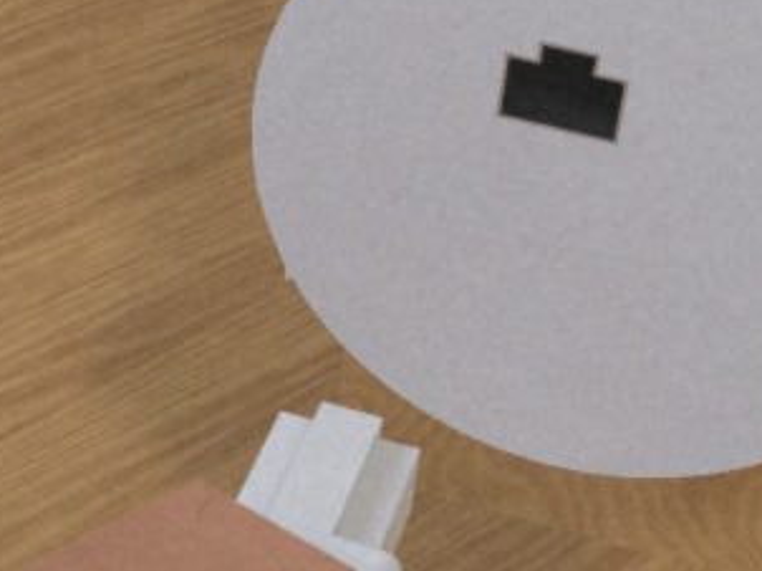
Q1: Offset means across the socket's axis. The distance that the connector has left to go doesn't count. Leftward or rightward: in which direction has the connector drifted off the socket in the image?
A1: Leftward
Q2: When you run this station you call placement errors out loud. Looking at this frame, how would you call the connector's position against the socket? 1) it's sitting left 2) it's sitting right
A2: 1
